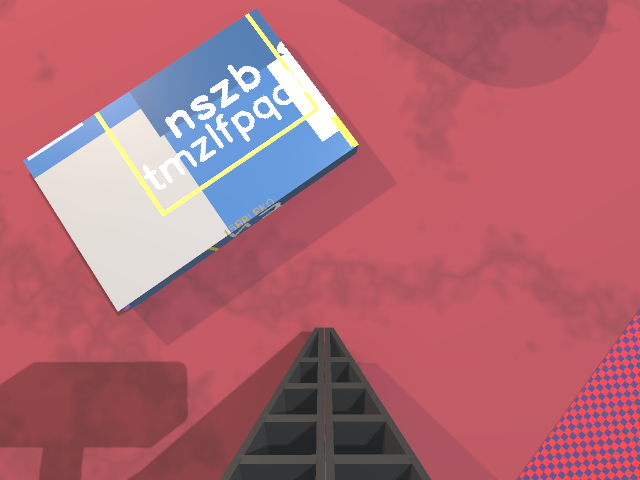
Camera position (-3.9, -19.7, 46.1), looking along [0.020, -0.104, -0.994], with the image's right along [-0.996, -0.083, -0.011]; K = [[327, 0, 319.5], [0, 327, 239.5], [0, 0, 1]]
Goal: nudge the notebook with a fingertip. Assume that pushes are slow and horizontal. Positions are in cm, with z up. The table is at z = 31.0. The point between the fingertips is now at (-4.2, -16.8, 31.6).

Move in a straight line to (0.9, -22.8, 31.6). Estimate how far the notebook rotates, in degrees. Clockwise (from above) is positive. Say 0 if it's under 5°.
0

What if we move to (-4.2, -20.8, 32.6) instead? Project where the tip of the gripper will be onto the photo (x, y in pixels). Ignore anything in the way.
(332, 248)
